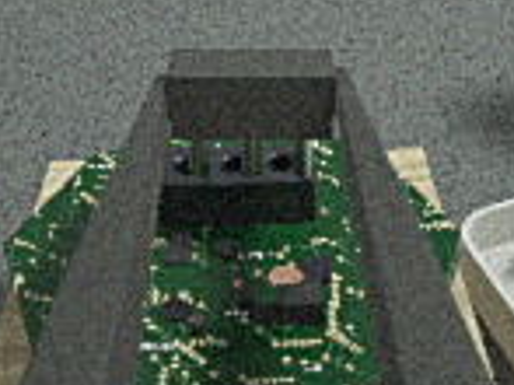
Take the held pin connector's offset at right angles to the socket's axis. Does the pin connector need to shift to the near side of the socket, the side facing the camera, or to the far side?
far
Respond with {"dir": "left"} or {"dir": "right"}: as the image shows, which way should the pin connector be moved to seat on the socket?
{"dir": "left"}
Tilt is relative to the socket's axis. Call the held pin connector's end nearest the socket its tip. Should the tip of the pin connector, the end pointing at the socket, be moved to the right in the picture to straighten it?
Yes
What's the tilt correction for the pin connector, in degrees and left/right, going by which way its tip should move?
3° right
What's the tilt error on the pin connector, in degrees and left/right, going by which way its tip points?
3° left
